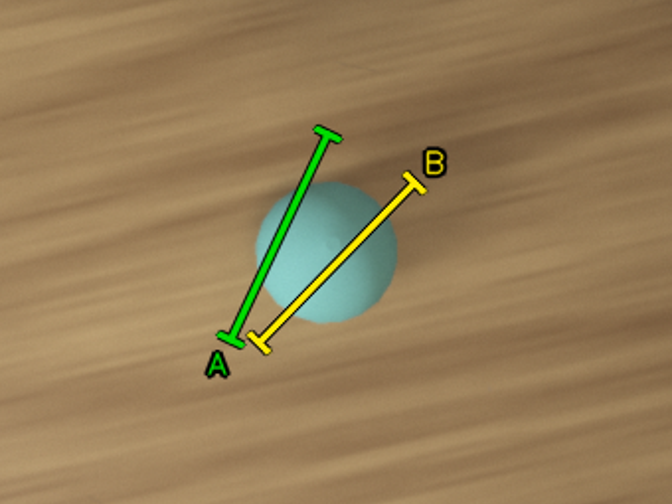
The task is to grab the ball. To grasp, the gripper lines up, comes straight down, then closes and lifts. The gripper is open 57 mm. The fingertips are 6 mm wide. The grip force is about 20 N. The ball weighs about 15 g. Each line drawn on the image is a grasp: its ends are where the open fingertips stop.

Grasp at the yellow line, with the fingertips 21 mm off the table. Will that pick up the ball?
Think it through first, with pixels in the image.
Open fingertips: (259, 342) and (414, 182)
Way in: clear.
The fingers overlap it by 15 mm from their tips.
Width at the pads: 35 mm
Once gripped, the pads press on it about 15° from head-on.
Weight: about 15 g
Center of mass: (326, 252), 4 mm horizontally from the middle of where it's gripped
The pads can hold that.
Answer: Yes
